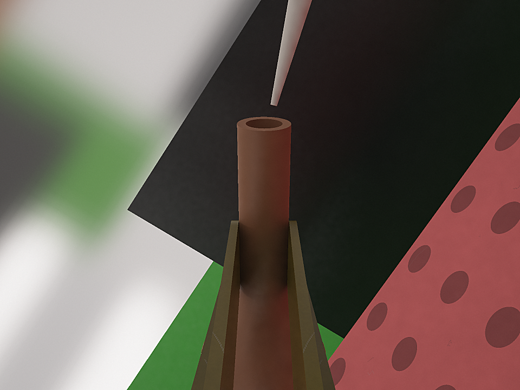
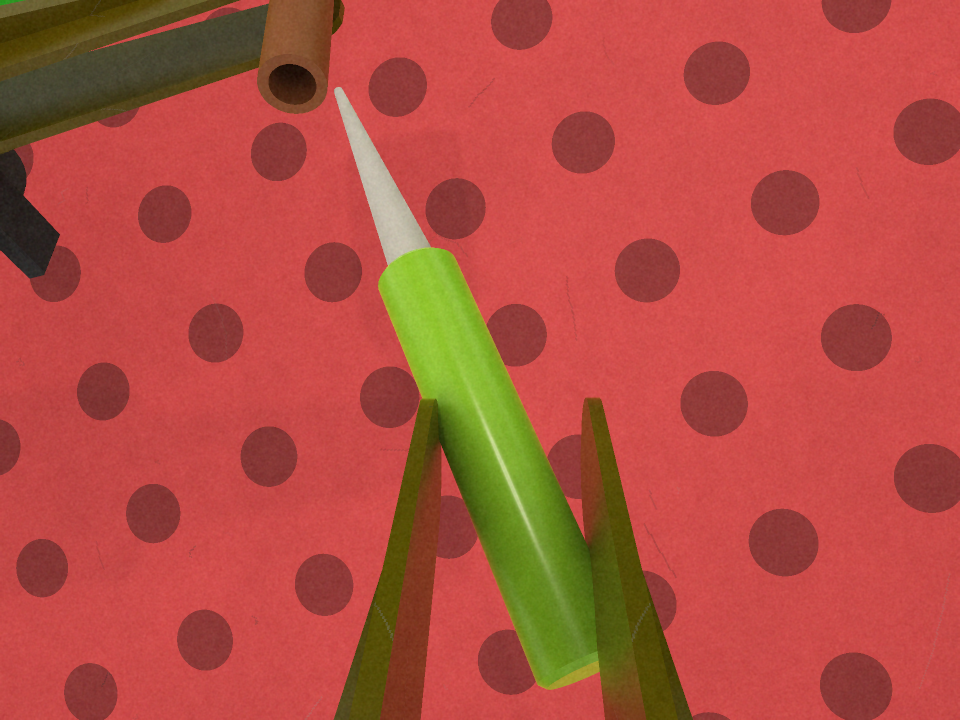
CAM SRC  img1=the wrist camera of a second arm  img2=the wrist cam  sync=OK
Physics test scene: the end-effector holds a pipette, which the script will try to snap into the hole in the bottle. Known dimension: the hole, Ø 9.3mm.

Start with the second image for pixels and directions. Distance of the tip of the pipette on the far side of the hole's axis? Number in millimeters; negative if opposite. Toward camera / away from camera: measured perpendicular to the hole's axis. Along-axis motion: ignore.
-2
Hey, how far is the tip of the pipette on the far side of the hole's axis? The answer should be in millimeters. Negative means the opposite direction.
-2
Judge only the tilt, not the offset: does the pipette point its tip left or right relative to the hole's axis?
Left
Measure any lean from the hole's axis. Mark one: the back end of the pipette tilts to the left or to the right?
right
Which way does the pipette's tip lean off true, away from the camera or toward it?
Toward
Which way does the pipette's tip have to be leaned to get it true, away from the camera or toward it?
Away
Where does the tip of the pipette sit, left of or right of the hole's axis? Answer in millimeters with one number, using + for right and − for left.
+9
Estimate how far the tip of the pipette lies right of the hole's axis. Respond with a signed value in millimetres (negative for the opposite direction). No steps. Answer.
+9
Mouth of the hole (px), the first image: [264, 123]
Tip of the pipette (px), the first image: [273, 105]
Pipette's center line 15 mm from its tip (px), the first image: [287, 48]
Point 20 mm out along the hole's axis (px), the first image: [264, 40]
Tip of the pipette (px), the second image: [338, 90]
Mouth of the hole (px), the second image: [292, 84]
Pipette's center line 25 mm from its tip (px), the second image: [378, 183]
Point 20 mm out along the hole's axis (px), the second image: [284, 149]
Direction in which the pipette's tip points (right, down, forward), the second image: [-0.37, -0.81, 0.45]
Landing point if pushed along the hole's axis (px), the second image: [338, 82]
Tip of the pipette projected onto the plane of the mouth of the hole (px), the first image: [273, 115]
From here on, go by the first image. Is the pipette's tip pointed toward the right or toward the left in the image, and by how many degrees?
Toward the left, 13.8°
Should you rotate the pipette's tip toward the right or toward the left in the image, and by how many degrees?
Toward the right, 13.8°
